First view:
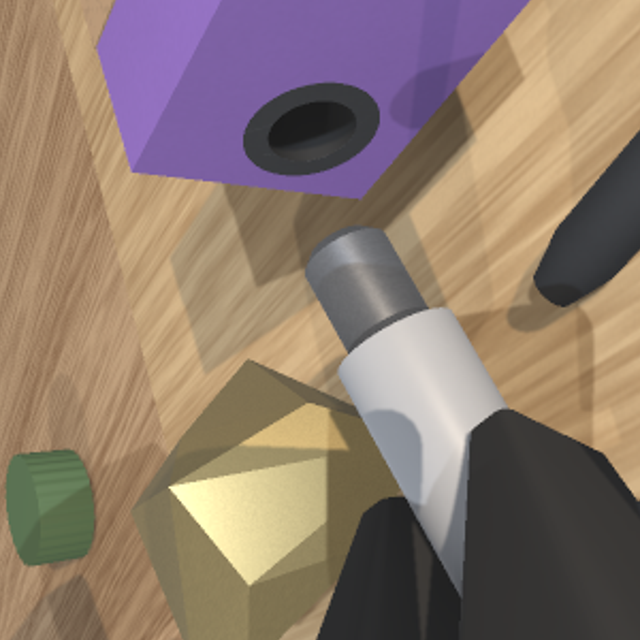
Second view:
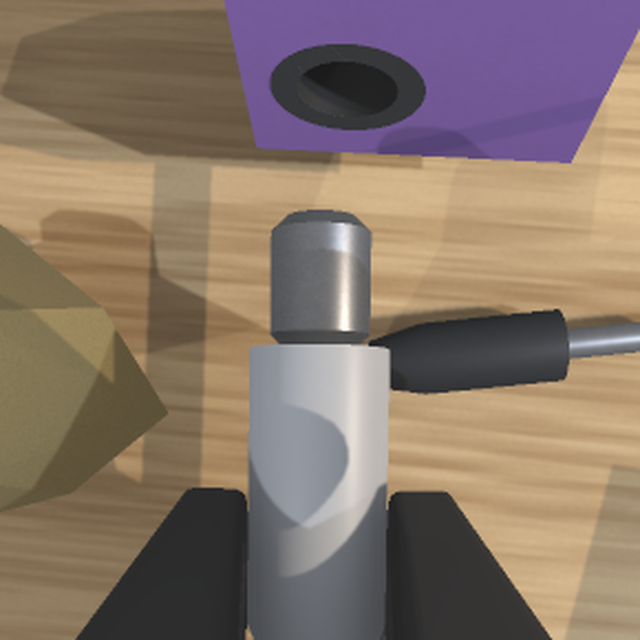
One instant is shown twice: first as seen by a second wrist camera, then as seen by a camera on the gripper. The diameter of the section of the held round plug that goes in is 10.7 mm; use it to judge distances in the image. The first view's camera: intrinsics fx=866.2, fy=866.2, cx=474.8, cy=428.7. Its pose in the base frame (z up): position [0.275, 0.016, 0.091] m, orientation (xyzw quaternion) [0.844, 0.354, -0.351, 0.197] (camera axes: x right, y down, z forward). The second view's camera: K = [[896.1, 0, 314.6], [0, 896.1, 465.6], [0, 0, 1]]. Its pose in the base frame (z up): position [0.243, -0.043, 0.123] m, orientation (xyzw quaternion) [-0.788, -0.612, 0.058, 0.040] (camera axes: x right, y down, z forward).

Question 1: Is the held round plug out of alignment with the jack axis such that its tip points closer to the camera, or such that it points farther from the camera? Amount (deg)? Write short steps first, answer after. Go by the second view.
If it were straight, the held round plug would be seen about 67° from end-on
It's seen about 78° from end-on
Its tail end leans 78 - 67 = 11° farther from the camera, so its tip points closer to the camera
Answer: closer, 11 degrees
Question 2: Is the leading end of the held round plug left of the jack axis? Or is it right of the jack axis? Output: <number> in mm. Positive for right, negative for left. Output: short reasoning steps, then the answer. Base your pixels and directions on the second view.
Tip at [321, 217], jack at [347, 90]
Gap along the axis ≈ 14.8 mm
Pushed straight in, it lands at [331, 88]
Its miss has a component of 16.4 px left
Scale that way ≈ 9.18 px/mm
Offset = 16.4 / 9.18 = 1.8 mm
Answer: -1.8
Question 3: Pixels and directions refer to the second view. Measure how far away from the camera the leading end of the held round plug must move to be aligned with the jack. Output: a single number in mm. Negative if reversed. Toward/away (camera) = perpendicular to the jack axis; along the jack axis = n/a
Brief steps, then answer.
The second view: tip at [321, 217], jack at [347, 90]
The first view: tip at [339, 244], jack at [312, 132]
Let g be the gap along the axis, d the offset away from the second view's camera, and s the offset to the right in the second view
s ≈ -1.8 mm
In the second view it looks 12.7 mm out along the axis: 0.86 g + 0.5 d = 12.7
In the first view it looks -1.4 mm across the axis (right is positive): 0.72 d + 0.69 s = -1.4
Solving: g = 14.9 mm, d = -0.2 mm
Answer: 0.2
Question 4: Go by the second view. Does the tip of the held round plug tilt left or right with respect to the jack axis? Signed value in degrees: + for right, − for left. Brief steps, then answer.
Tip at [321, 217]
30 mm back along its center line: [317, 498]
If it were straight, that would be at [300, 497]
The difference has a component of 17.4 px right
At about 9.49 px/mm, that's 17.4 / 9.49 = 1.8 mm
Its tail end leans asin(1.8 / 30) = 3° that way, so its tip points left
Answer: -3
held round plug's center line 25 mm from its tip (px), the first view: [442, 425]
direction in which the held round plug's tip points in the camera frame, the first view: [-0.49, -0.86, 0.15]
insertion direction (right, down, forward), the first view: [-0.33, -0.91, 0.25]
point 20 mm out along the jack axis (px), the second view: [334, 266]
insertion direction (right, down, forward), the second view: [0.07, -0.99, 0.13]
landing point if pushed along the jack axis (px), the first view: [304, 141]
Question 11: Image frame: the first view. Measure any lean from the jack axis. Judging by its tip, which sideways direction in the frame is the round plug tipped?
Left
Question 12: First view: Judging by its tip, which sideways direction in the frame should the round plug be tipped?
Right
